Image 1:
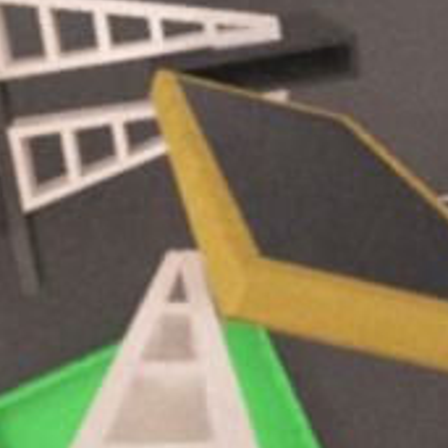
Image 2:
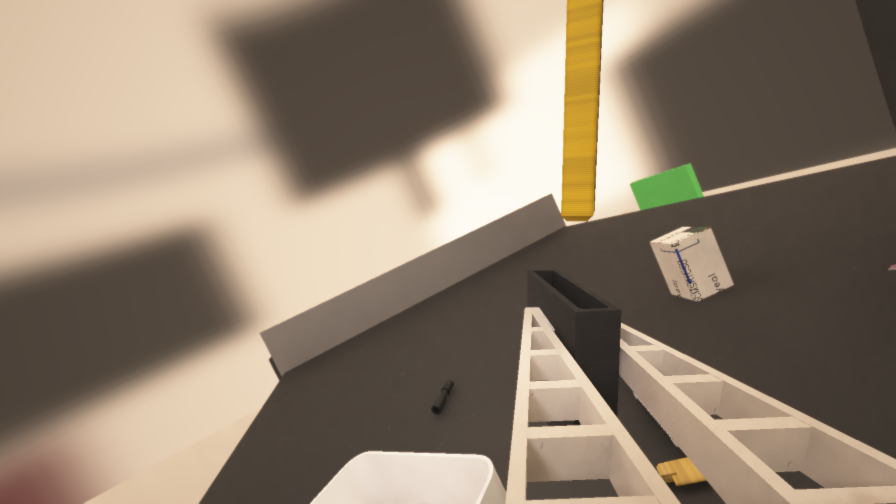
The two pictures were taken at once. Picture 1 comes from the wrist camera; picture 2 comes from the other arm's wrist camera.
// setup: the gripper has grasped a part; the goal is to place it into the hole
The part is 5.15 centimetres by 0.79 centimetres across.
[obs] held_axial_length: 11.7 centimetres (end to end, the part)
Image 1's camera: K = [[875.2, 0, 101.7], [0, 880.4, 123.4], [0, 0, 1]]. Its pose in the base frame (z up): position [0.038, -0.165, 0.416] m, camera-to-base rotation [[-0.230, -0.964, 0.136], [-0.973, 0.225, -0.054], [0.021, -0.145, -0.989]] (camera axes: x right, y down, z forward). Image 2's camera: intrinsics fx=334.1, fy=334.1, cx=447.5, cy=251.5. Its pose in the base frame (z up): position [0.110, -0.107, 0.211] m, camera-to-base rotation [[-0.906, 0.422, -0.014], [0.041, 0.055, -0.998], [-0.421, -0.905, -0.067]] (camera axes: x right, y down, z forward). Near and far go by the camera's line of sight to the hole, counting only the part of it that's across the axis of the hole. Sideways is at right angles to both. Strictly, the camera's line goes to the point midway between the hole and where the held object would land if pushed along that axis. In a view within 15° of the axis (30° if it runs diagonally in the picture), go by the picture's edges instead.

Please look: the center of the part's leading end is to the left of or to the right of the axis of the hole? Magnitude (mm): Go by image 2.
5 mm right
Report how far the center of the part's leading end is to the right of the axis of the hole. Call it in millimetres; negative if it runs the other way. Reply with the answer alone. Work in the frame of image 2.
+5
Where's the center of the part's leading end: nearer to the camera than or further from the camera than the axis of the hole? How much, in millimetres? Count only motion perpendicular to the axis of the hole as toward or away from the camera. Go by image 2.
6 mm nearer
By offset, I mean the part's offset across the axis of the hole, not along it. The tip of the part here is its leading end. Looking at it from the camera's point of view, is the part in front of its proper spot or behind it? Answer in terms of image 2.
front
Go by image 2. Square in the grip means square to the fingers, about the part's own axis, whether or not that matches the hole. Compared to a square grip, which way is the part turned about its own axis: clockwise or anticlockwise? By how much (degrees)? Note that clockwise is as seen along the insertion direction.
16° clockwise
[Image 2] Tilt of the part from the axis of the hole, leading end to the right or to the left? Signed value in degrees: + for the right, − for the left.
-1
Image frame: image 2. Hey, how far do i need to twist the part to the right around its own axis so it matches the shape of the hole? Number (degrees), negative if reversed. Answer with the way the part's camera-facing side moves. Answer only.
+24
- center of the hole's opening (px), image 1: (259, 72)
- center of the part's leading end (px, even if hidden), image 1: (249, 107)
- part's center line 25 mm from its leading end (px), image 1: (270, 135)
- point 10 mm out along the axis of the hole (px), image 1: (266, 79)
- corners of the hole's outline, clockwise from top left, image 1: (166, 73), (350, 42), (353, 72), (170, 102)
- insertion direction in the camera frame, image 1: [-0.01, -0.25, 0.97]
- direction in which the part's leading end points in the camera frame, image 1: [-0.02, -0.27, 0.96]
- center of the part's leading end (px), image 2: (580, 217)
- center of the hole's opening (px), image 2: (563, 285)
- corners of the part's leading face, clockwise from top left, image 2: (565, 221), (576, 214), (591, 214), (587, 221)
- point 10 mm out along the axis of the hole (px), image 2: (563, 258)
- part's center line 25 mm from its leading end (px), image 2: (583, 137)
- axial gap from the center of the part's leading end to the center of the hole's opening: 25 mm
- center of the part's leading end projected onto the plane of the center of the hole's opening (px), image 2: (579, 290)
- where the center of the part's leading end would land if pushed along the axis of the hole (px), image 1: (234, 86)
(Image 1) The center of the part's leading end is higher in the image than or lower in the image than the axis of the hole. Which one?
lower
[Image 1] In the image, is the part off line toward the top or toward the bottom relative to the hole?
Toward the bottom
